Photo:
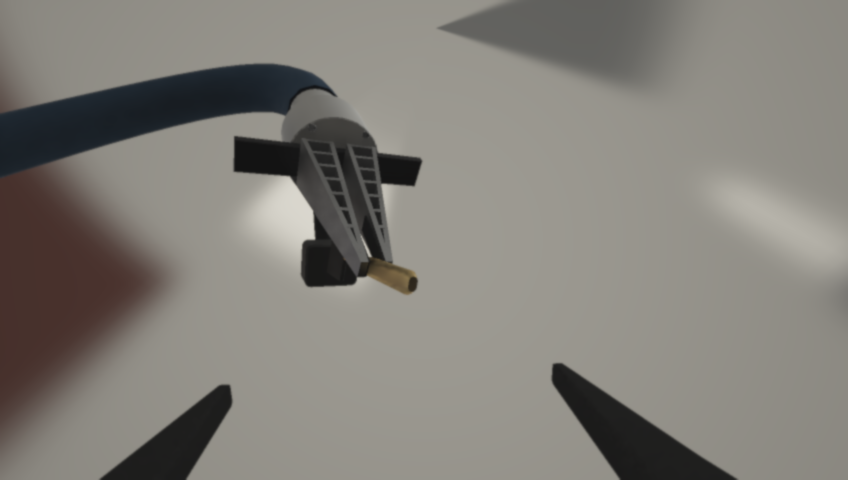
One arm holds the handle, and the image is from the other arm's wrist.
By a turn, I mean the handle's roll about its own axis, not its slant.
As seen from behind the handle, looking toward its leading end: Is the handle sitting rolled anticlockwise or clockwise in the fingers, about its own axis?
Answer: Anticlockwise
